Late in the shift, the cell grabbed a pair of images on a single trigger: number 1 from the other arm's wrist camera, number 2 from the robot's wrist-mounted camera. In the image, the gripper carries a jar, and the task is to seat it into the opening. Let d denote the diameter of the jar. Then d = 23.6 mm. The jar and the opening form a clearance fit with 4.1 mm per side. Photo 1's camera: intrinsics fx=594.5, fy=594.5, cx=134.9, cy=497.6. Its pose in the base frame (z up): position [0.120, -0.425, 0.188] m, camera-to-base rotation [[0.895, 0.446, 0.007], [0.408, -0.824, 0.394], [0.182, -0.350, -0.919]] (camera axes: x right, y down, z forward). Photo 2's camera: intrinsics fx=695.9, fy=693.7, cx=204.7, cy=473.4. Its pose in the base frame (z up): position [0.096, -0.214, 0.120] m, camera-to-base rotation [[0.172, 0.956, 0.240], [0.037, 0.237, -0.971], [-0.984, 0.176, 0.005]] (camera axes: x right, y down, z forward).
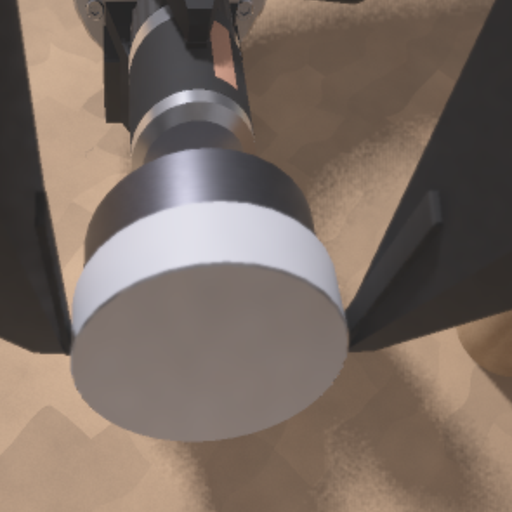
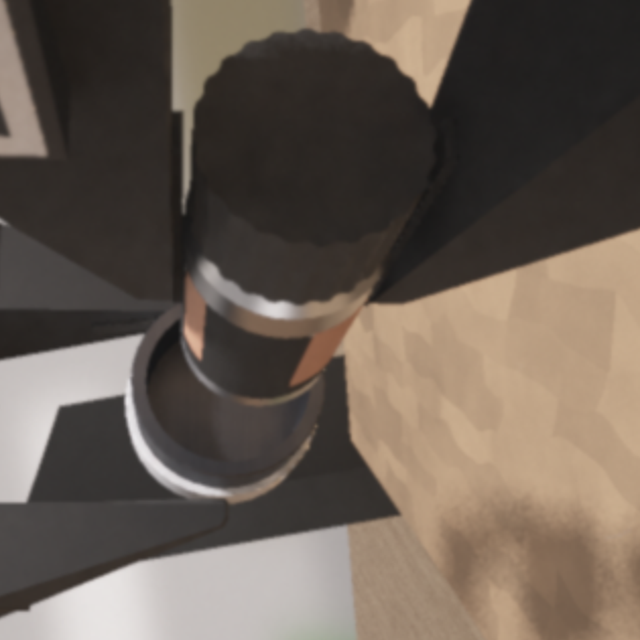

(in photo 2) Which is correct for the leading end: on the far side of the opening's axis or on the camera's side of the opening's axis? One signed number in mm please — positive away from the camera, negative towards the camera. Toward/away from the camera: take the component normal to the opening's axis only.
0

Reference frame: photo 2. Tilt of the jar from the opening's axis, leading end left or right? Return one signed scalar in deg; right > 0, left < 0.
1

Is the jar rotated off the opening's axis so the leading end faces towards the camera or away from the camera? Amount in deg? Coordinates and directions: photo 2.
0°

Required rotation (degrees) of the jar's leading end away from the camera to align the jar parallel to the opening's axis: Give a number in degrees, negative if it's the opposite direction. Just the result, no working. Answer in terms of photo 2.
0
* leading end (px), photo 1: (193, 172)
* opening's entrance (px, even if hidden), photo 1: (197, 255)
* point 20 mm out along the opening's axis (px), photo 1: (190, 176)
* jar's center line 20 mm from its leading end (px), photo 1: (187, 106)
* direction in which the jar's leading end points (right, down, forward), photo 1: [0.02, 0.90, -0.43]
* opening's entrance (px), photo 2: (228, 381)
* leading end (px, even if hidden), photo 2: (255, 338)
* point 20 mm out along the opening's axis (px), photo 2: (238, 341)
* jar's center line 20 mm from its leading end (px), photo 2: (273, 278)
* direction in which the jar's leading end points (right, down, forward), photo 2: [-0.04, 0.20, 0.98]
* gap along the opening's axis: 24 mm
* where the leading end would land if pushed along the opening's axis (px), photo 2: (240, 386)
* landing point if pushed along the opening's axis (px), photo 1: (201, 266)
